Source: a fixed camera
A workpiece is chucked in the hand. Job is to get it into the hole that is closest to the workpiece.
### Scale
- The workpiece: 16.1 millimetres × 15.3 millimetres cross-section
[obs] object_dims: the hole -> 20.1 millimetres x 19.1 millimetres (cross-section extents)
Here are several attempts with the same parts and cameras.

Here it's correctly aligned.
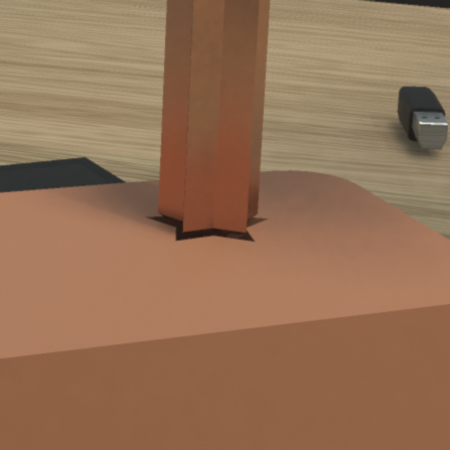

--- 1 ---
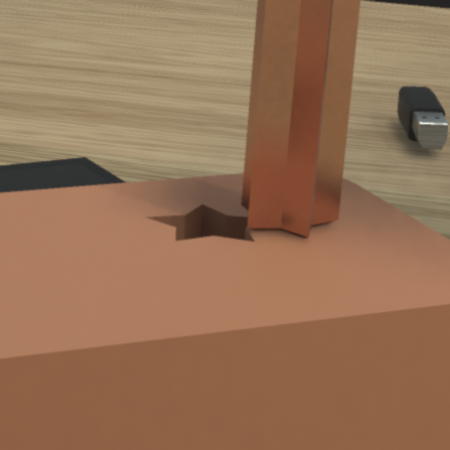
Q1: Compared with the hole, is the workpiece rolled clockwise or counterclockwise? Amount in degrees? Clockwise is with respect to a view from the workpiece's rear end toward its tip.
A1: 19 deg clockwise

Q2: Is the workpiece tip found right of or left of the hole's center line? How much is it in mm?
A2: 12 mm right

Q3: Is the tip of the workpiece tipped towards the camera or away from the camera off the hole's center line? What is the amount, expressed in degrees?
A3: 4 deg away

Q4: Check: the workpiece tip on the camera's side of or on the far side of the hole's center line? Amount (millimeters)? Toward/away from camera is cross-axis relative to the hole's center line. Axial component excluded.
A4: 1 mm to the far side
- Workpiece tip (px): x=286, y=222
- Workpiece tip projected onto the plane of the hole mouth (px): x=285, y=226
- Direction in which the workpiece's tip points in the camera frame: [-0.10, 0.92, 0.37]

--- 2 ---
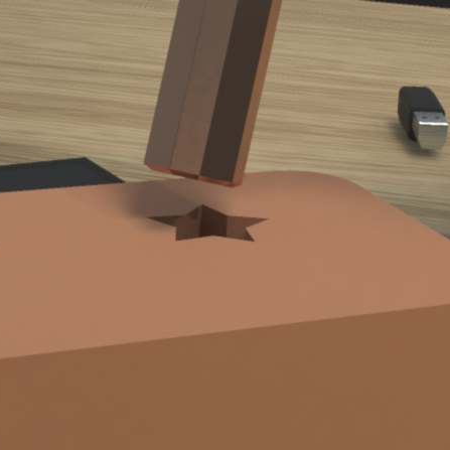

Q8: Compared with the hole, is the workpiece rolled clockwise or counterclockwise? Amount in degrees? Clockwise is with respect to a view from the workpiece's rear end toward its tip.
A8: 0 deg

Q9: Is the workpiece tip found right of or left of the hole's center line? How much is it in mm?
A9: 3 mm left

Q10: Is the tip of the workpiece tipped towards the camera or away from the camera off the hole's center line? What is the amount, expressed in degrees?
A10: 17 deg towards

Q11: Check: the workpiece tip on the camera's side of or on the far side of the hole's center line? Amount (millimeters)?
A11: 1 mm to the camera's side
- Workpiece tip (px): x=194, y=179
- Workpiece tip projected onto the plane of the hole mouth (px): x=191, y=225
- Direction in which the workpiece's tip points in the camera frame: [-0.22, 0.98, 0.01]

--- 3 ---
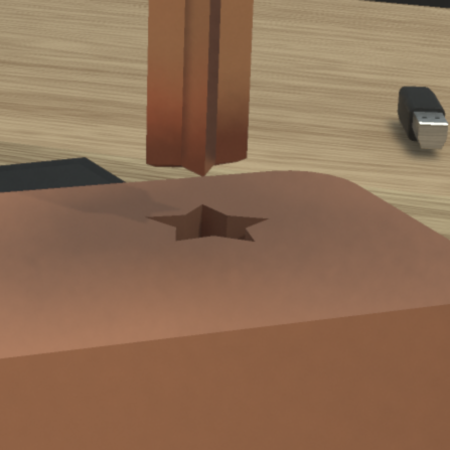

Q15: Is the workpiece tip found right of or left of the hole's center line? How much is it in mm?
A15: 3 mm left

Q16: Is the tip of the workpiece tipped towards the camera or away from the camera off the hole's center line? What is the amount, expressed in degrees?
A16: 7 deg away

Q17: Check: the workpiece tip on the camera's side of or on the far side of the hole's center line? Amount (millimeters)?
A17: 1 mm to the camera's side
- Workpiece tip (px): x=193, y=159
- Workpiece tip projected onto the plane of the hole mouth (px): x=190, y=226
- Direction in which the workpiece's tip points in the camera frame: [-0.06, 0.90, 0.43]

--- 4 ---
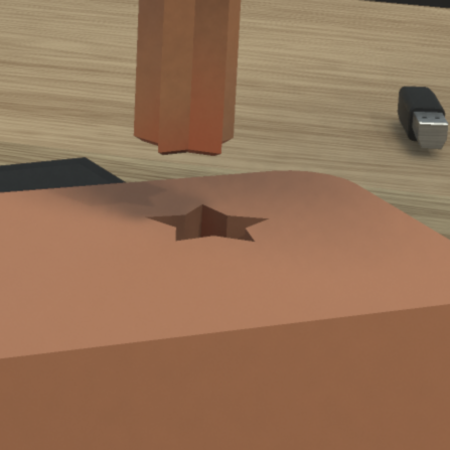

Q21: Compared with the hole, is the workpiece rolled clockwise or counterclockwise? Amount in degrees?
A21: 0 deg

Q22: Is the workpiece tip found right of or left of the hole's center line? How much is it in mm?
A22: 4 mm left

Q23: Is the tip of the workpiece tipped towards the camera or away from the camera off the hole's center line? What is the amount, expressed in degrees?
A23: 0 deg

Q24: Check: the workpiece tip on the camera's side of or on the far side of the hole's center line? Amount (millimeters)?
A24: 4 mm to the far side
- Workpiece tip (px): x=185, y=145
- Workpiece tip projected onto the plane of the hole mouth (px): x=182, y=215
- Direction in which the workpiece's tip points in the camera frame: [-0.07, 0.95, 0.31]

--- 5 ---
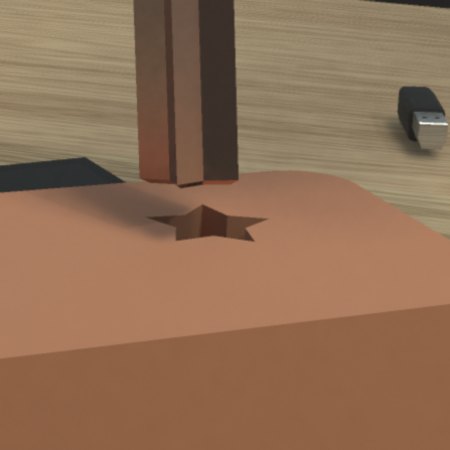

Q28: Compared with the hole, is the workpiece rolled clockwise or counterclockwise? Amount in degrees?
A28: 13 deg counterclockwise

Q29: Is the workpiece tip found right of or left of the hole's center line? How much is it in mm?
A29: 3 mm left

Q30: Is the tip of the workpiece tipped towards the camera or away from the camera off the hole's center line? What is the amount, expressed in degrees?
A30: 8 deg towards

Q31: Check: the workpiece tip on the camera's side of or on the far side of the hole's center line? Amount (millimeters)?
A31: 4 mm to the camera's side
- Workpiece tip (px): x=194, y=181
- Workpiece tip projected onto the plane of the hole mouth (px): x=191, y=231
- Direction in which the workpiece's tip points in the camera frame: [0.01, 0.98, 0.18]

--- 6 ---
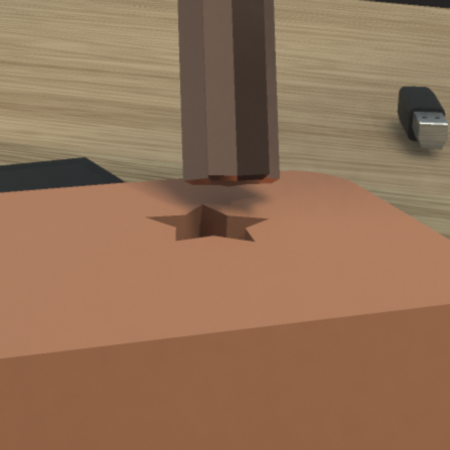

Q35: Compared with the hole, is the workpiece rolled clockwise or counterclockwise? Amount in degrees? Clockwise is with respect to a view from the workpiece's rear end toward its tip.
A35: 0 deg

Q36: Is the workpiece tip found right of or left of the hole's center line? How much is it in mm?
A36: 4 mm right

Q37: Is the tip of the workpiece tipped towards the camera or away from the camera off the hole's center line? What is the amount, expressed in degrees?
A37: 22 deg towards

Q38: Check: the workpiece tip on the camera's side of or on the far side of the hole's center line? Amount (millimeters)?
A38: 10 mm to the far side
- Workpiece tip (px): x=233, y=183
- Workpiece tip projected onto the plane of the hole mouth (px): x=232, y=206
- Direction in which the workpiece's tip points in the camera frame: [0.04, 1.00, -0.06]

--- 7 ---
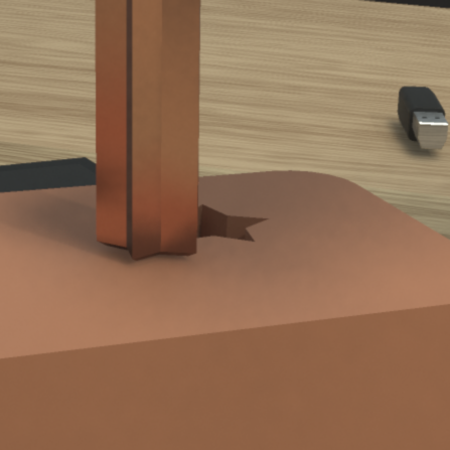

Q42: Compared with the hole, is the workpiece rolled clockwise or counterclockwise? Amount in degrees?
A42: 11 deg counterclockwise

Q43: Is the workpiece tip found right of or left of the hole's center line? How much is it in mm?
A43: 9 mm left

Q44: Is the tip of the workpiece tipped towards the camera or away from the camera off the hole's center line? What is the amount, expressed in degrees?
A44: 1 deg away

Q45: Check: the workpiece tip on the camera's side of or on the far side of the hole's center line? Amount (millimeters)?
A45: 14 mm to the camera's side
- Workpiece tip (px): x=152, y=246
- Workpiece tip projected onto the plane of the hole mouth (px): x=152, y=250
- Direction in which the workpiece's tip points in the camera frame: [-0.04, 0.94, 0.33]
